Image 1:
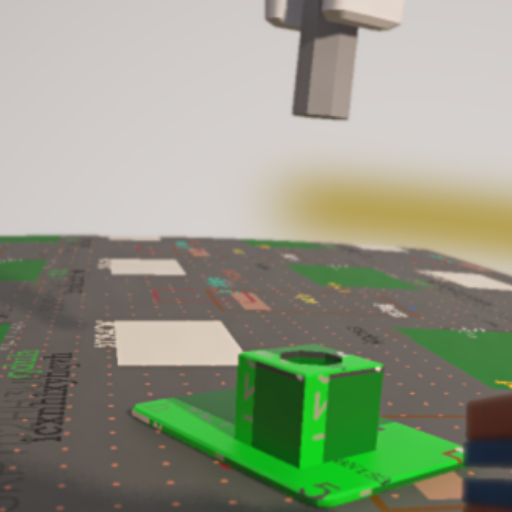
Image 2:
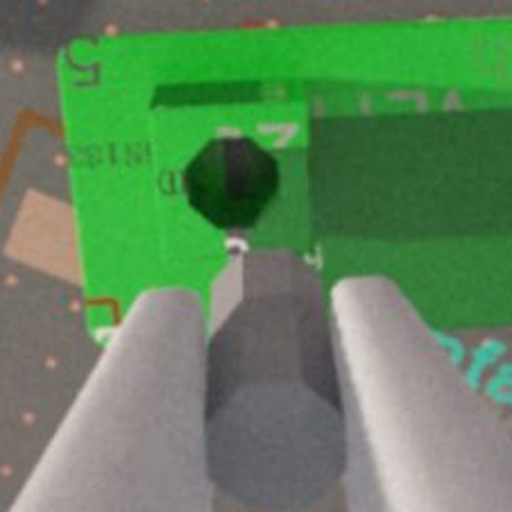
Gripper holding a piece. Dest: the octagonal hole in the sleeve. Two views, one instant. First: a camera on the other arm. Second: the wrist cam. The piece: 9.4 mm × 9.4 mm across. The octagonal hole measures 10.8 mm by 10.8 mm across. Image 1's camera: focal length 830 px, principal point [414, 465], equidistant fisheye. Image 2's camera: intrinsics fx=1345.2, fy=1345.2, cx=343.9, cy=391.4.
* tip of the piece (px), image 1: [320, 117]
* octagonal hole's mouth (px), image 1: [311, 357]
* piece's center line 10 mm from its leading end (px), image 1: [326, 59]
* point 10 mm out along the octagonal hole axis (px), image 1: [315, 300]
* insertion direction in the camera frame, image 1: [-0.11, 0.94, 0.33]
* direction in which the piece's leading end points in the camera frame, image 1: [-0.11, 0.94, 0.33]
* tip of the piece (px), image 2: [267, 301]
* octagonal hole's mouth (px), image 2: [233, 183]
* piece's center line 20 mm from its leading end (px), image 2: [272, 390]
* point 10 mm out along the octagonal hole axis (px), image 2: [232, 206]
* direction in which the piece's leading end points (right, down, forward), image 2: [-0.07, -0.39, 0.92]
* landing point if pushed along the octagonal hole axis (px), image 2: [261, 184]
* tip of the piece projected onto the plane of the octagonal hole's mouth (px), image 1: [299, 353]
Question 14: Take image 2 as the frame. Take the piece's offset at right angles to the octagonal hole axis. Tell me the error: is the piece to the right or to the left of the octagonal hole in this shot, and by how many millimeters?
To the right, 3.2 millimeters
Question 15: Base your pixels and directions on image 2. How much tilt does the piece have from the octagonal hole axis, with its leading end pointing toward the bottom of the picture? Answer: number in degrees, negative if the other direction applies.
0.0
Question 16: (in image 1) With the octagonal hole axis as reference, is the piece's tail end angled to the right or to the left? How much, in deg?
0.0°
